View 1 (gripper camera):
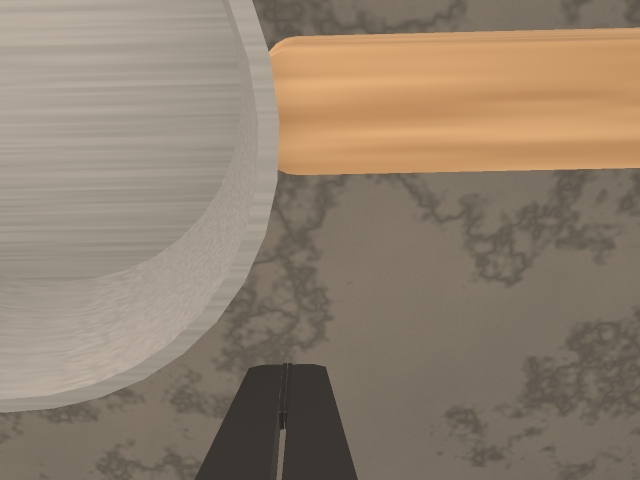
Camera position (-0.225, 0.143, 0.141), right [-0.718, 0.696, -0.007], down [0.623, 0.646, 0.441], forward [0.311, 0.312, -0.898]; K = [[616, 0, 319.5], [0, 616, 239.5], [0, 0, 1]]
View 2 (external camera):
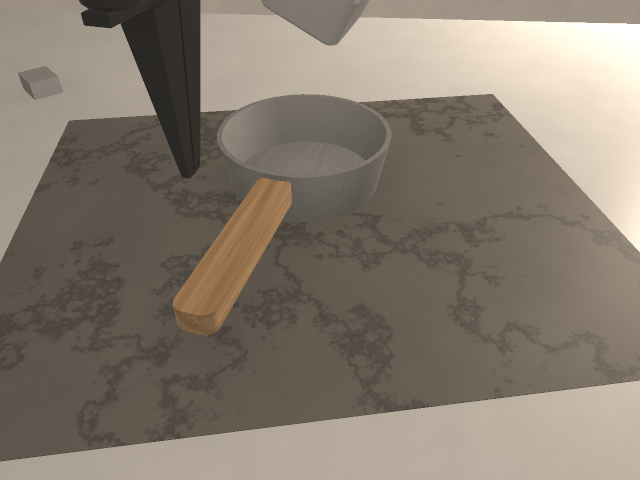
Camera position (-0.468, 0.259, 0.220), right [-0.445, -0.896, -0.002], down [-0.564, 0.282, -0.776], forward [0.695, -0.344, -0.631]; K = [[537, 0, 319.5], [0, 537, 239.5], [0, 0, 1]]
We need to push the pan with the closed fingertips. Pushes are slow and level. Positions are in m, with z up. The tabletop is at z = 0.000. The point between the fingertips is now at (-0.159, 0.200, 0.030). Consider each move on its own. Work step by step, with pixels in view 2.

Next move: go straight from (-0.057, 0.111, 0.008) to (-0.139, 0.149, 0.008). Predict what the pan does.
Center of mass: (300, 169)
Path: (262, 115) to (255, 169)
Looking along the push, its line passes 0.034 m right of the center of mass.
Pushing on the right turns it counterclockwise.
Answer: It slides, and turns counterclockwise by about 30° (seen from above).

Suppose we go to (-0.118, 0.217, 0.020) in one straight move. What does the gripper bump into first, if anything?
Path of the gripper's tip: (191, 173) to (154, 162)
Height above the table: 0.030 m to 0.020 m
Nothing is in the way.
Answer: Nothing
